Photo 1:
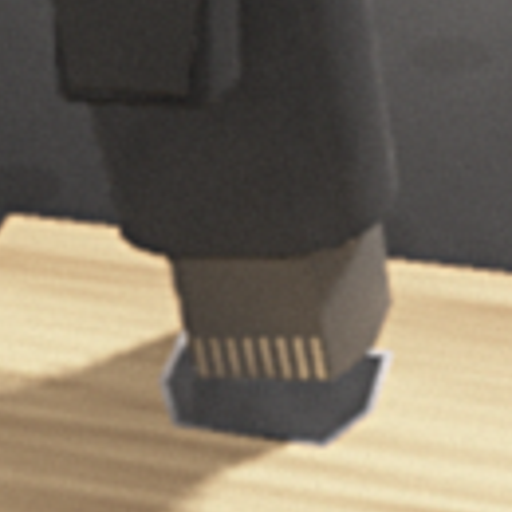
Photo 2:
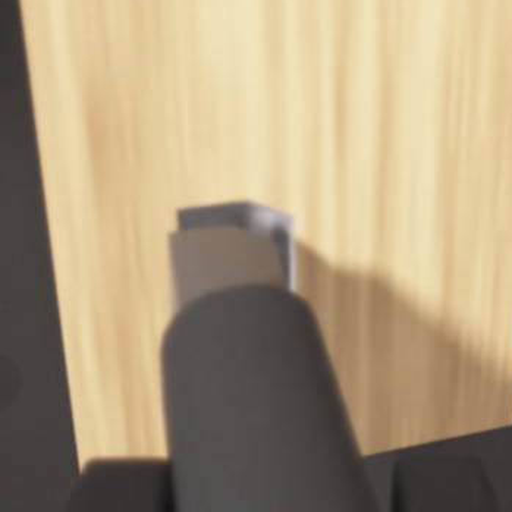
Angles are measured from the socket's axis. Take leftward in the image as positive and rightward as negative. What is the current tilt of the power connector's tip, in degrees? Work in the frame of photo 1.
-8.0°

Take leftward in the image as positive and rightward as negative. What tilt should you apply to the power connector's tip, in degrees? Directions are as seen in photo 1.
8.0°

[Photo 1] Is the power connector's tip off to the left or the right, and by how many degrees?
The right, 8.0°

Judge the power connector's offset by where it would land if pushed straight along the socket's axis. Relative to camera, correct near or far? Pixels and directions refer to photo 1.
Near

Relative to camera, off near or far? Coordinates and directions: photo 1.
Far

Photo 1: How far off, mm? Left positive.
-1.2 mm

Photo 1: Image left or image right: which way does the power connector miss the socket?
Image right

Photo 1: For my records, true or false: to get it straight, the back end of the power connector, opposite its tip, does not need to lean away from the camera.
True

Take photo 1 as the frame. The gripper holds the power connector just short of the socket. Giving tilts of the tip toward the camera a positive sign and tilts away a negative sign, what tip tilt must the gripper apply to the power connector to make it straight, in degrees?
-5.1°

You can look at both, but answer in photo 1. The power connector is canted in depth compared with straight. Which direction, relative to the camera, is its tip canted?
Toward the camera
